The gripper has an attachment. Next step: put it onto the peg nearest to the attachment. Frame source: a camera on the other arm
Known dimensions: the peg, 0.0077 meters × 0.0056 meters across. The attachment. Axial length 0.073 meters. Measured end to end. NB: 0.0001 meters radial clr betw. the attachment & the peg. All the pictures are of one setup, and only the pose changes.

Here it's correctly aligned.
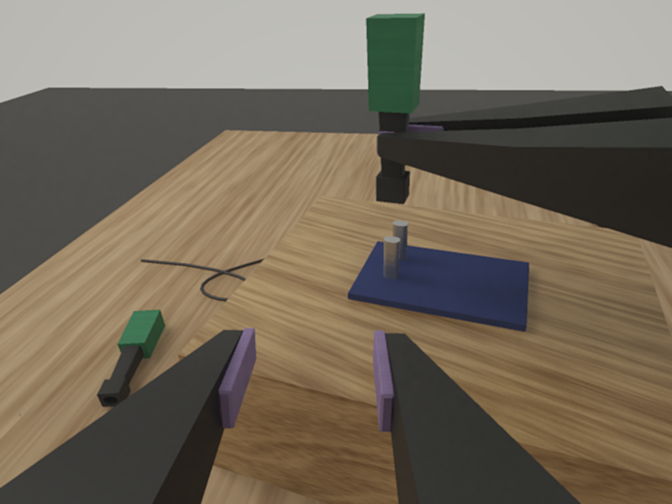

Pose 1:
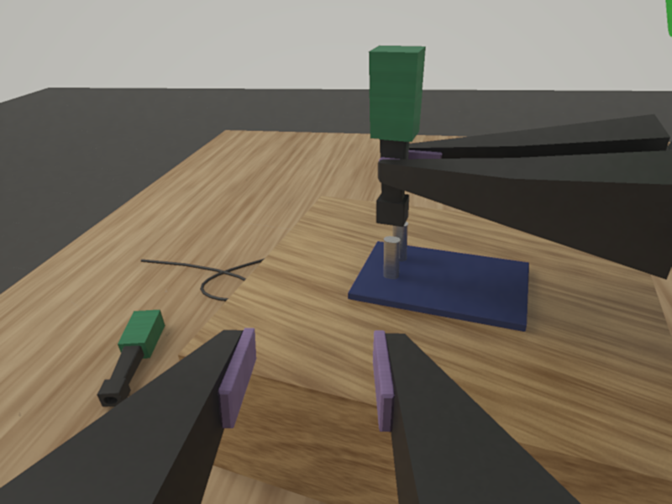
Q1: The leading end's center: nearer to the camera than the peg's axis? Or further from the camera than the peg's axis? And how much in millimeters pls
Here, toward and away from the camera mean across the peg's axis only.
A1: 0.0 mm

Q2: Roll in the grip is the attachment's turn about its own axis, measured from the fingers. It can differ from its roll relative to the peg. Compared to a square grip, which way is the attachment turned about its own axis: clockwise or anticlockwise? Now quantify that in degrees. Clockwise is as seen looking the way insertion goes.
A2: 0.0 degrees

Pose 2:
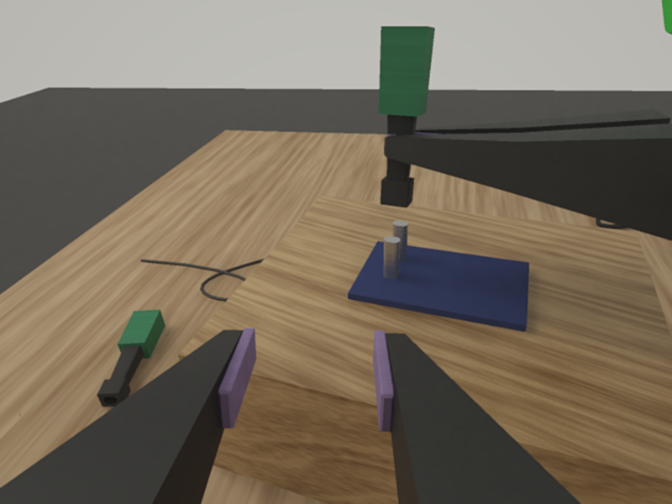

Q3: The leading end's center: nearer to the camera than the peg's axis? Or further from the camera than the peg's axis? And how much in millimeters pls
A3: Further, 4.6 mm

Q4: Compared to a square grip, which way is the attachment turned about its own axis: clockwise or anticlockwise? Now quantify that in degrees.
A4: 0.0 degrees

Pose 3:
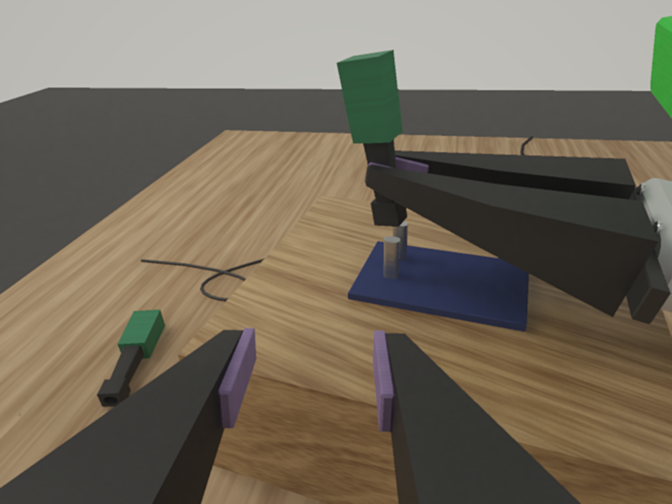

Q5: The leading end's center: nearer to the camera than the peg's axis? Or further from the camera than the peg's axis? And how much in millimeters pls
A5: Further, 3.5 mm

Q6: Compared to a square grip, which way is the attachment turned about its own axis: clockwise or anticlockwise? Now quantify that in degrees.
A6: Clockwise, 9.1 degrees

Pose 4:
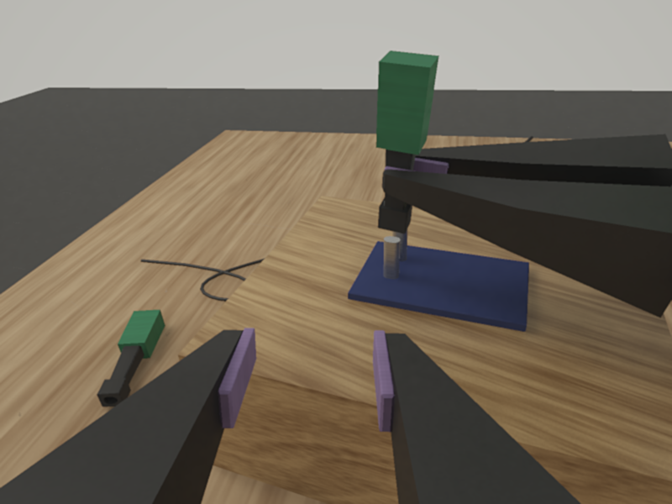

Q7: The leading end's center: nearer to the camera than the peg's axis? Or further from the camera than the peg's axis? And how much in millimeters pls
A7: Nearer, 2.3 mm

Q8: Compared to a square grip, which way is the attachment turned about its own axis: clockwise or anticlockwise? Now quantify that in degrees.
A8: Clockwise, 1.3 degrees
